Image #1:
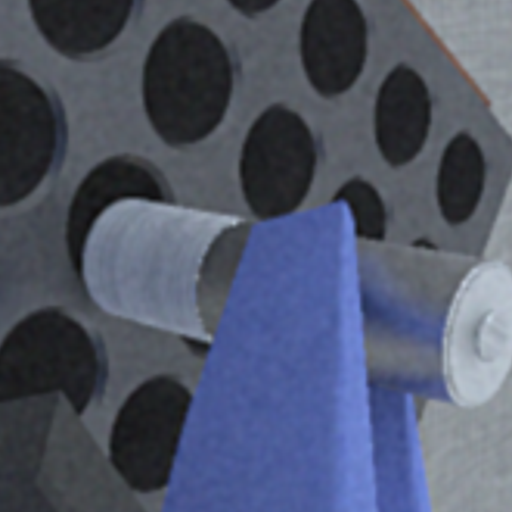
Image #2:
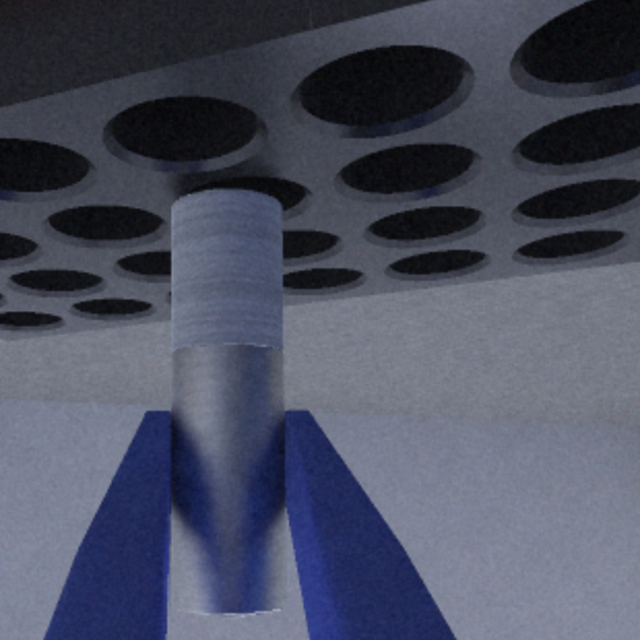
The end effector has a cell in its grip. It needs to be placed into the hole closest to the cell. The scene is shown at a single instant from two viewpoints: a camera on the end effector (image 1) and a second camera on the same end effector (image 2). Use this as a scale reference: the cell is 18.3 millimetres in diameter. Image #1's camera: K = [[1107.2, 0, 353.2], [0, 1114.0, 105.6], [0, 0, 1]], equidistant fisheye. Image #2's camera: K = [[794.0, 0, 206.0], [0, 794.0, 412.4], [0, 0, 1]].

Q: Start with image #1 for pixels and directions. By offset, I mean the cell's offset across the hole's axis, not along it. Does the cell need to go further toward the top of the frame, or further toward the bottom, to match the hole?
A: Further toward the top

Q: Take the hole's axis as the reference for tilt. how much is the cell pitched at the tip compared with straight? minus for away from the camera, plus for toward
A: +2°

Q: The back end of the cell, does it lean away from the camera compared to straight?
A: Yes

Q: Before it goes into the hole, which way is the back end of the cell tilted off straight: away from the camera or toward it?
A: The back end is tilted 2° away from the camera.
